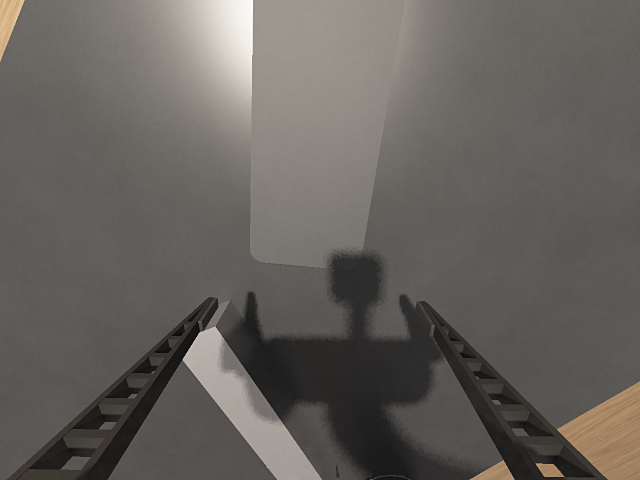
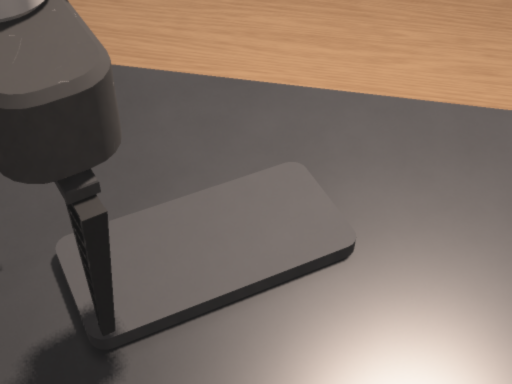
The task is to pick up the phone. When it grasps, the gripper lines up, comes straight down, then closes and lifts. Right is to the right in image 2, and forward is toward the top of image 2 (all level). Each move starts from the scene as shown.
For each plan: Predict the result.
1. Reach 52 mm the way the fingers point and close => A finger catches its edge, and pushes it aside.
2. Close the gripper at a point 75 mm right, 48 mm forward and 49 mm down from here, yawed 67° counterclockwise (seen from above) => A finger hits the phone on the way in.
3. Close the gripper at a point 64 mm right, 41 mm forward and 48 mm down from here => It's held firmly, and lifts cleanly.
